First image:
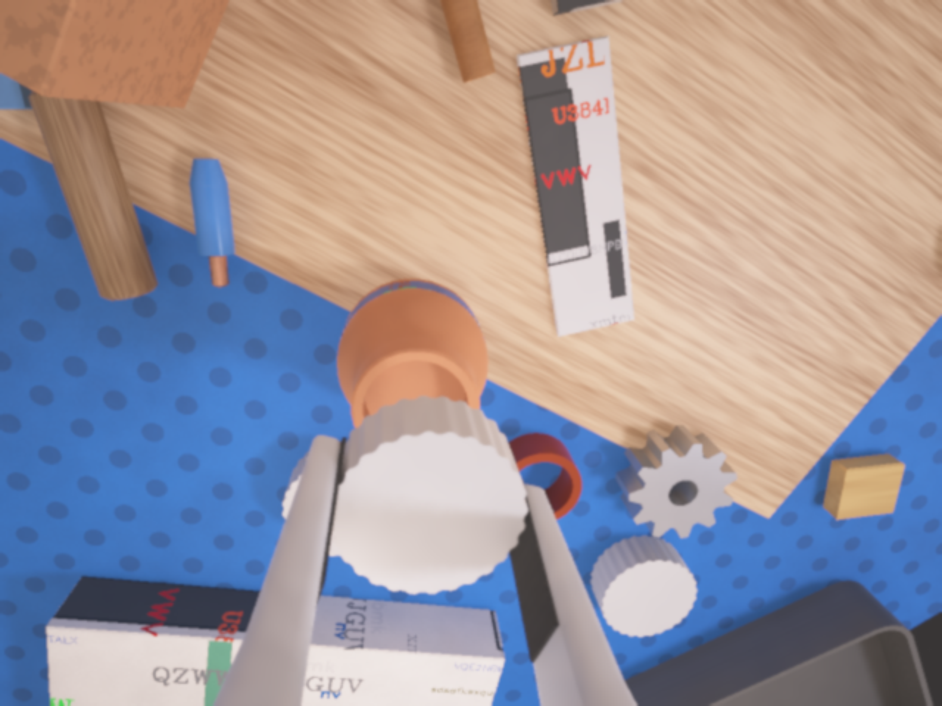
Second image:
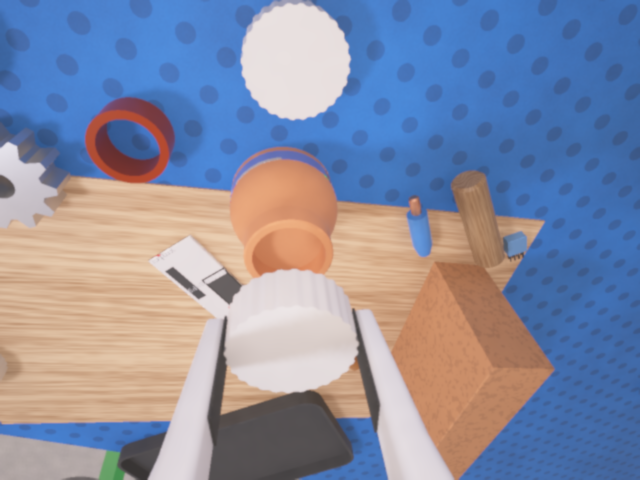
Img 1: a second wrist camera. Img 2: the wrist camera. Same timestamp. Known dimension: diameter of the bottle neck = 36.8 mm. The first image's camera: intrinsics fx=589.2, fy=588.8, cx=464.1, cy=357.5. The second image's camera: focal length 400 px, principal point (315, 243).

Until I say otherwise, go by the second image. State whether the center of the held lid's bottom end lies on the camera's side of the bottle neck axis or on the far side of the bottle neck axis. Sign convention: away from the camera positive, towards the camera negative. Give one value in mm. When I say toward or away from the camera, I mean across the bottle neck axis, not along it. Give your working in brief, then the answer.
The second image: leading end at (290, 315), bottle neck at (289, 258)
The first image: leading end at (425, 474), bottle neck at (416, 409)
Let g be the gap along the axis, d the offset away from the second image's camera, and s the offset to the right in the second image
s ≈ -1.7 mm
In the second image it looks 19.6 mm out along the axis: 0.63 g + 0.77 d + 0.01 s = 19.6
In the first image it looks 15.4 mm out along the axis: 0.44 g - 0.85 d - 0.29 s = 15.4
Solving: g = 32.2 mm, d = -0.9 mm
Answer: -0.9
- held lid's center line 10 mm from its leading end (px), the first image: (428, 500)
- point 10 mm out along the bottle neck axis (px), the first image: (417, 426)
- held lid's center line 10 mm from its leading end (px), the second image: (291, 338)
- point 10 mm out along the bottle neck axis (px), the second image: (291, 274)
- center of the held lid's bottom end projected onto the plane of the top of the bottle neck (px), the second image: (285, 256)
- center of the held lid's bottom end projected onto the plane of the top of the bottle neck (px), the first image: (421, 413)
